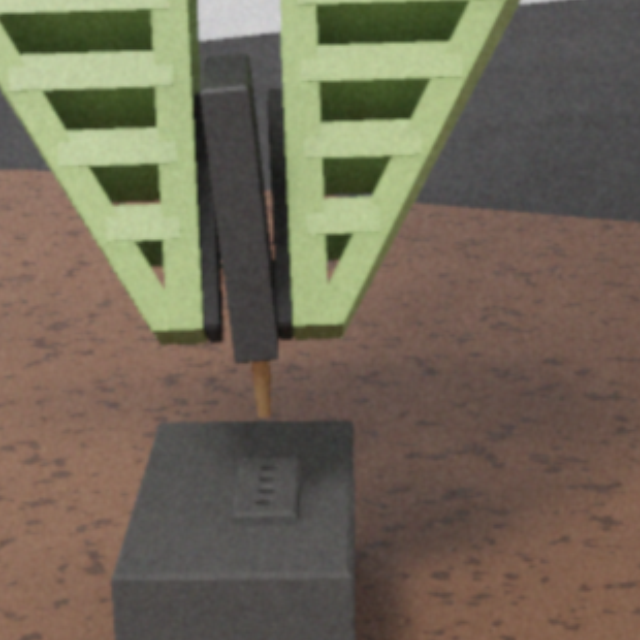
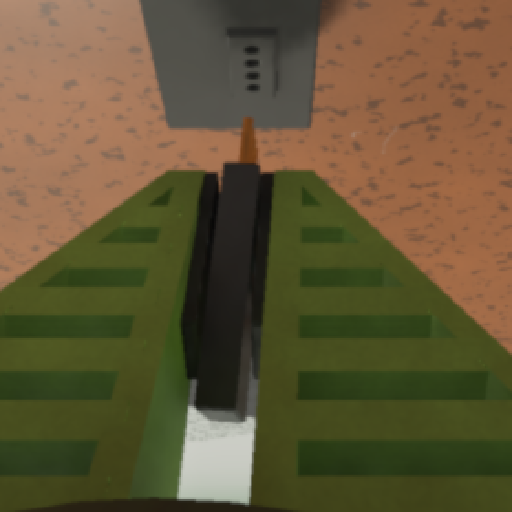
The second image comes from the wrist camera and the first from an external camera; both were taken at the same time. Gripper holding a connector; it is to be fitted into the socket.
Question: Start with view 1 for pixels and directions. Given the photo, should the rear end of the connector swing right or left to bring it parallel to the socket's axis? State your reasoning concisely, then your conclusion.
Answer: Leading end at (264, 396)
30 mm back along its center line: (230, 115)
If it were straight, that would be at (255, 109)
The difference has a component of 24.8 px left
At about 10.11 px/mm, that's 24.8 / 10.11 = 2.5 mm
Its rear end leans asin(2.5 / 30) = 5° that way, so its leading end points right
Final answer: Right
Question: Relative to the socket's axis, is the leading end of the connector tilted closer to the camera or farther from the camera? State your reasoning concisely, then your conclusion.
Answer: If it were straight, the connector would be seen about 72° from end-on
It's seen about 68° from end-on
Its rear end leans 72 - 68 = 4° closer to the camera, so its leading end points farther from the camera
Final answer: Farther
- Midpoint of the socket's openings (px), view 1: (267, 483)
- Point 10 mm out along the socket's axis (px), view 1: (264, 395)
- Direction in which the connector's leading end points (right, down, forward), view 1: [0.08, 0.89, 0.44]
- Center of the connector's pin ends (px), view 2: (251, 134)
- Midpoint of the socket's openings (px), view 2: (252, 70)
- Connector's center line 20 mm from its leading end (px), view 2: (234, 286)
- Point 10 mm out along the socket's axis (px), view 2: (251, 134)
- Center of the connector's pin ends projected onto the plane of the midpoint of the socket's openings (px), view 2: (252, 71)
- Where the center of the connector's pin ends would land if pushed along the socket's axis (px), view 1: (267, 484)
